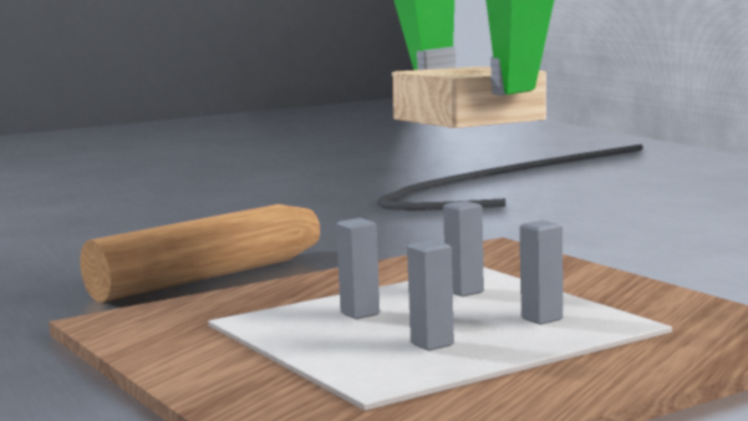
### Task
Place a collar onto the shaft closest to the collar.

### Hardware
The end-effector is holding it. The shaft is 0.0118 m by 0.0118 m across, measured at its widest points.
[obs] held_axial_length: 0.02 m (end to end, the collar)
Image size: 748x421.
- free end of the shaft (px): (462, 203)
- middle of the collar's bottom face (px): (468, 119)
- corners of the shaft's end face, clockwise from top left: (446, 203), (465, 200), (478, 204), (459, 207)
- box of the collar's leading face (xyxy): [391, 110, 547, 128]
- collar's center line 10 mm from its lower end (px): (468, 95)
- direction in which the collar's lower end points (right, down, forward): [0.02, 0.98, 0.18]
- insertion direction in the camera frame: [0.04, 0.98, 0.20]
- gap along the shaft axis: 36 mm
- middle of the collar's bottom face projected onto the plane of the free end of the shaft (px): (470, 203)

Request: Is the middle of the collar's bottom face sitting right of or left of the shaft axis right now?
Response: right

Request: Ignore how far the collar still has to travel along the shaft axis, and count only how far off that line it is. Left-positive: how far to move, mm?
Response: 3 mm

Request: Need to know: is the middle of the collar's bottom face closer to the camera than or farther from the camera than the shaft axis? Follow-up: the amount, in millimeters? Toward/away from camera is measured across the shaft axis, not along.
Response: Can't tell exactly from this view: somewhere between 2 mm closer and 9 mm farther. A closer look or another angle would help.

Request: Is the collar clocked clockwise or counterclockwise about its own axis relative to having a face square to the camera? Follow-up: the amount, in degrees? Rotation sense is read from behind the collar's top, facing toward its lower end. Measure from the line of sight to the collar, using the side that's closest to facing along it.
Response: 35° counterclockwise

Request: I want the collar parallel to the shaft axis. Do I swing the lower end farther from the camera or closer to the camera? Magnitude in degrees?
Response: 1° farther

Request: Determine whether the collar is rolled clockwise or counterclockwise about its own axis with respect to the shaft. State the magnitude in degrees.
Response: 1° clockwise
